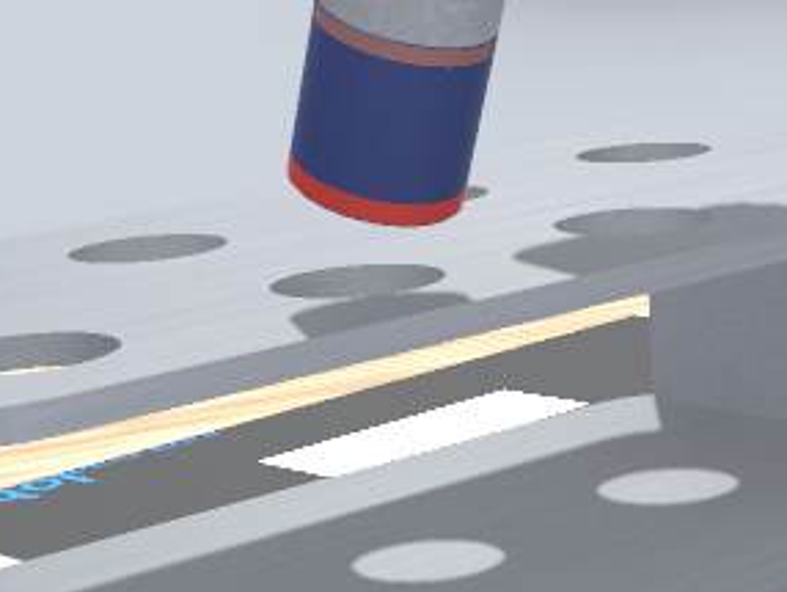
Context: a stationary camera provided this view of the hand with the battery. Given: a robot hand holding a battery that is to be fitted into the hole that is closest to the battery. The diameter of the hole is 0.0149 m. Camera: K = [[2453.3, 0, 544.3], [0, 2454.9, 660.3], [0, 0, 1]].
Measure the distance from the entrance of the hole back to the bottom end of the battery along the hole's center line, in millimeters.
8.4 mm
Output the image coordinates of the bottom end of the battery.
[374, 189]
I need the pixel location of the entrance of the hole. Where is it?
[357, 280]
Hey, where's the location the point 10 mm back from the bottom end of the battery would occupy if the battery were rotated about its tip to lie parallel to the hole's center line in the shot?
[363, 61]
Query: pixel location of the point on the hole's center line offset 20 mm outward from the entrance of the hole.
[335, 35]
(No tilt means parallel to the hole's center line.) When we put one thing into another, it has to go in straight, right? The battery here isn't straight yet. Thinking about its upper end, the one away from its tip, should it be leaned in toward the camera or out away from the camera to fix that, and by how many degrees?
Out away from the camera, 16.4 degrees.
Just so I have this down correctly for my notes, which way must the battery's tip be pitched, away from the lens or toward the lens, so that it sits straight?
Toward
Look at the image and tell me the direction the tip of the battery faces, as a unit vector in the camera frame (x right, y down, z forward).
[-0.21, 0.81, 0.55]
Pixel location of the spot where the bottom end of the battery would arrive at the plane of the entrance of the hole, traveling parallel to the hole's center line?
[383, 293]
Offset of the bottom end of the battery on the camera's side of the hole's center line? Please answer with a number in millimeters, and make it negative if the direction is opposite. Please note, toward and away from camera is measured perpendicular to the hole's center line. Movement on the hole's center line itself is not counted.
6.7
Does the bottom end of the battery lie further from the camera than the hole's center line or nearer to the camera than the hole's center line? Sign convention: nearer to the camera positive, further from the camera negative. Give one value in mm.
6.7
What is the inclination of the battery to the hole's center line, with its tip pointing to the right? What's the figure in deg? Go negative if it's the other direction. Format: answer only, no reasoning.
-14.3
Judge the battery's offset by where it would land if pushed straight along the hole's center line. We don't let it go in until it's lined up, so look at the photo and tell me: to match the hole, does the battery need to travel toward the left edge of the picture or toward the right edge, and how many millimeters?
Toward the left edge, 2.1 mm
